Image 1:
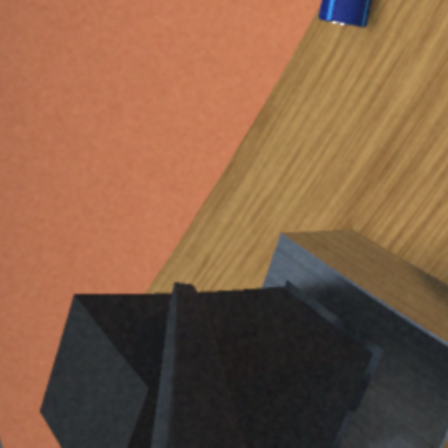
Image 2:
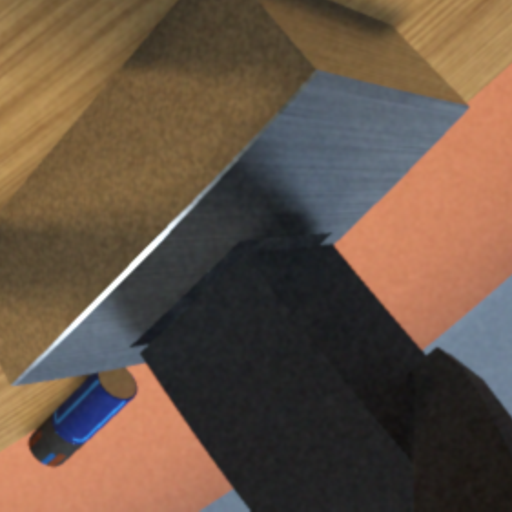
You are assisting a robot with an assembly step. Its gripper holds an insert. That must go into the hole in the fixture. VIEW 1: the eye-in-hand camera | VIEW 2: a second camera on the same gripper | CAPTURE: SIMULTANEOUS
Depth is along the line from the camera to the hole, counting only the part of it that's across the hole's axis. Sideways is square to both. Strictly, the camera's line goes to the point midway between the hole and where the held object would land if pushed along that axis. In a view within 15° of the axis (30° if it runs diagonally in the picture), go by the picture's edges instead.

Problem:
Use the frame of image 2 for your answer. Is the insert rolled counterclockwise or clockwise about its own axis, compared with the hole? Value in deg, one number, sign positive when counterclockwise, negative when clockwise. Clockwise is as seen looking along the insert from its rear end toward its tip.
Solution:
0
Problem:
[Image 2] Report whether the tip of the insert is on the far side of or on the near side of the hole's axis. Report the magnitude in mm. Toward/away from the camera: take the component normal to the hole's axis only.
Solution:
Near side, 0.2 mm
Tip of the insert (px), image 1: (302, 375)
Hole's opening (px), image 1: (308, 373)
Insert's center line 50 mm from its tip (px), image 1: (119, 399)
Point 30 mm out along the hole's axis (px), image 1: (207, 389)
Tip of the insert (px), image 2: (239, 298)
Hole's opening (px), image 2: (235, 290)
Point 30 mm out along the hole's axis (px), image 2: (322, 403)
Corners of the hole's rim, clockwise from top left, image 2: (128, 347), (240, 240), (333, 232), (231, 328)
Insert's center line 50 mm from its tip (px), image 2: (391, 489)
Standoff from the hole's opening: 2.1 mm
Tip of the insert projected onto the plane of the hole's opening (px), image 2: (234, 290)
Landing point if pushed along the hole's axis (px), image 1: (309, 374)
